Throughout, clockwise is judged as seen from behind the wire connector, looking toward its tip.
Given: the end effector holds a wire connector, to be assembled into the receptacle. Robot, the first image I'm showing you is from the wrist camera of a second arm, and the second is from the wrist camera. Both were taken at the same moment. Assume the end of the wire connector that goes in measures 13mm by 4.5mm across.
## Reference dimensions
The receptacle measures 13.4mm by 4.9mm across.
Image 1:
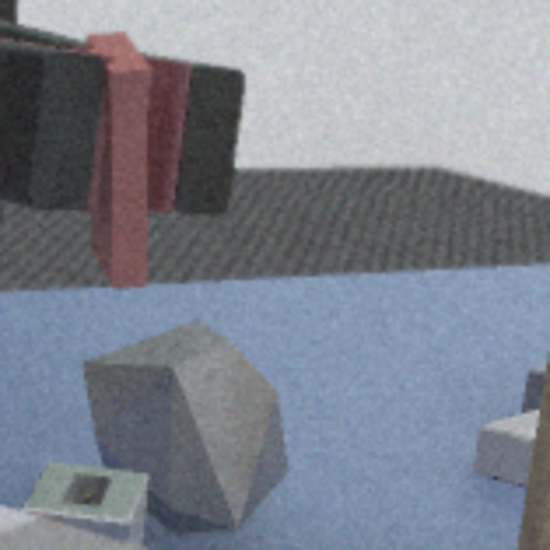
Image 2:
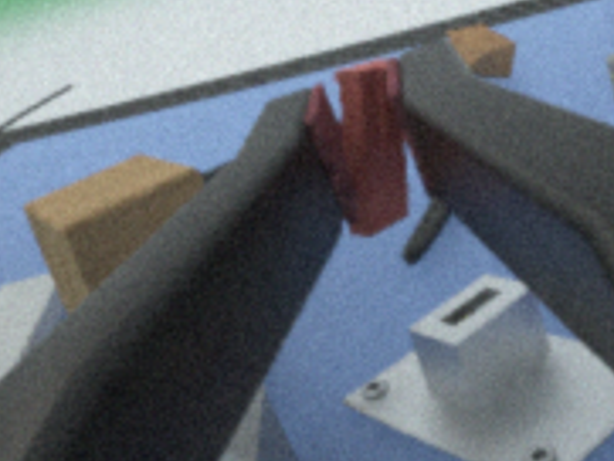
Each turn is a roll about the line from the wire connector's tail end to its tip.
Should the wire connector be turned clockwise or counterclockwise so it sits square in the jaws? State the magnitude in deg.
29 degrees counterclockwise
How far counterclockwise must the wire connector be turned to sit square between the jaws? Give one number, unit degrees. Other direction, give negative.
29
